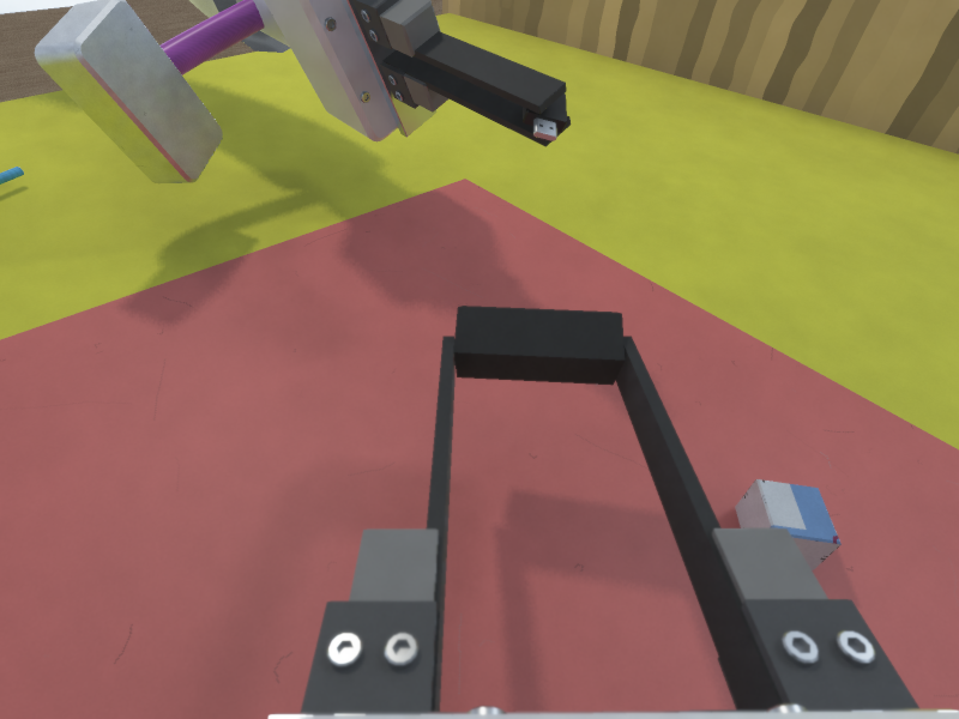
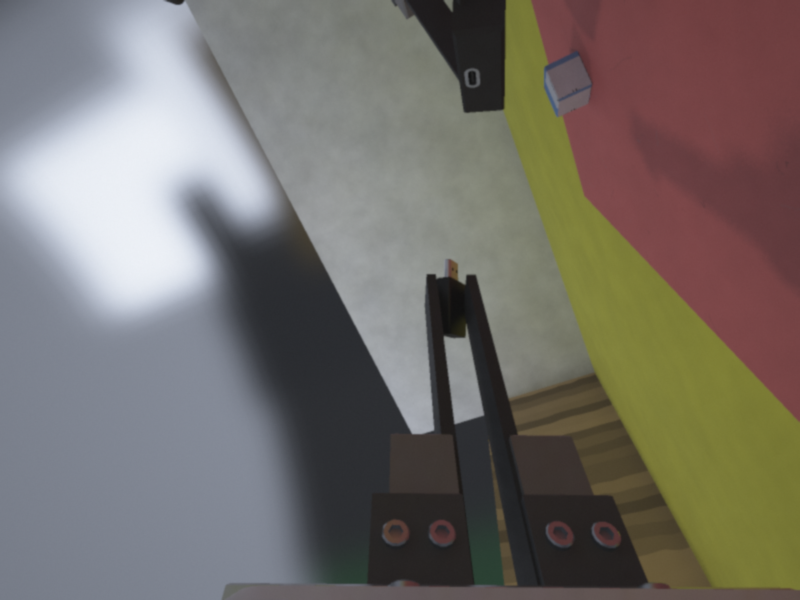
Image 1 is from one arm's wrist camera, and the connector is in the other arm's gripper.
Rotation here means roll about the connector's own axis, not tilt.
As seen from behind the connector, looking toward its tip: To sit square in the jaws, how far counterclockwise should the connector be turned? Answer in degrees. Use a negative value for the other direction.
-29
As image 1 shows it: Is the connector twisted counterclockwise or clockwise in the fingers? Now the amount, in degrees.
Clockwise, 29°
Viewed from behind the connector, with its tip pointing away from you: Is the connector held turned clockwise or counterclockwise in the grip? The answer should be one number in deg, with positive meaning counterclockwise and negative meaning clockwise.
+29
